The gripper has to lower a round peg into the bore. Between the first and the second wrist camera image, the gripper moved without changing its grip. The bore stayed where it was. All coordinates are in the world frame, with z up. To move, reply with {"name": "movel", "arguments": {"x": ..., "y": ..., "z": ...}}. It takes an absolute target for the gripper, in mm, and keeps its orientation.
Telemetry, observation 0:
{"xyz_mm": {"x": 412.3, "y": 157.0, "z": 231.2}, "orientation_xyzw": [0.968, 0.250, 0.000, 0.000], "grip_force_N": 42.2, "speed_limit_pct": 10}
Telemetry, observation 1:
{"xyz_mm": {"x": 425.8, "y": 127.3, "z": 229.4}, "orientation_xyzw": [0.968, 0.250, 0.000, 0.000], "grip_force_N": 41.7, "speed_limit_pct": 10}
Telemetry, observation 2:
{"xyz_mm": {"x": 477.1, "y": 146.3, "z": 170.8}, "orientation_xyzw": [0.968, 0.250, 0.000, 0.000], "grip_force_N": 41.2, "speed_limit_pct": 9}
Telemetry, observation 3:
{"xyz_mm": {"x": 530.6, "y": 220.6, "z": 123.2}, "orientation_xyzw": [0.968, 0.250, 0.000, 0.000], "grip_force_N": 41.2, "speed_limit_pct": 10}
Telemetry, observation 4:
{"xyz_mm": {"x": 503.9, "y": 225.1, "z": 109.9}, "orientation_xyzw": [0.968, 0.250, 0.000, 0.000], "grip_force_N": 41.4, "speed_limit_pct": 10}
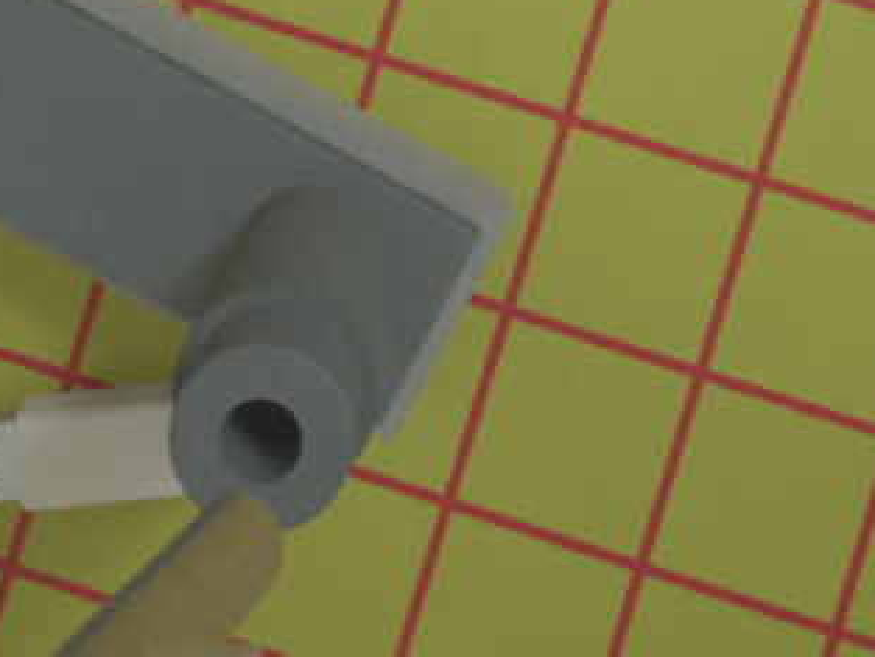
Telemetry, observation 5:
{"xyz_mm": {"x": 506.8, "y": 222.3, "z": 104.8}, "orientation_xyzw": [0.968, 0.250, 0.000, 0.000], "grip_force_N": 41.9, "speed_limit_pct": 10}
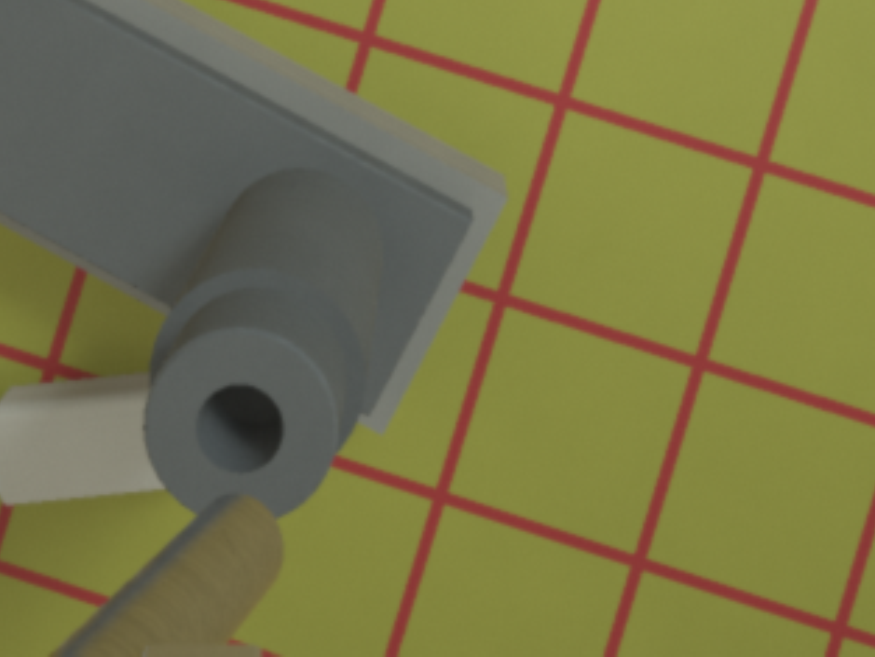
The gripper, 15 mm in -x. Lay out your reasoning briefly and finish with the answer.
Now at {"x": 506.8, "y": 222.3, "z": 104.8}
Move by {"x": -15.0, "y": 0.0, "z": 0.0}
x: 506.8 - 15.0 = 491.8
y: 222.3 + 0.0 = 222.3
z: 104.8 + 0.0 = 104.8
So: {"name": "movel", "arguments": {"x": 491.8, "y": 222.3, "z": 104.8}}
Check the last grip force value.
41.9 N
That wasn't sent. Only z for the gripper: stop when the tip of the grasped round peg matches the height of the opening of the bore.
{"name": "movel", "arguments": {"x": 506.8, "y": 222.3, "z": 86.7}}
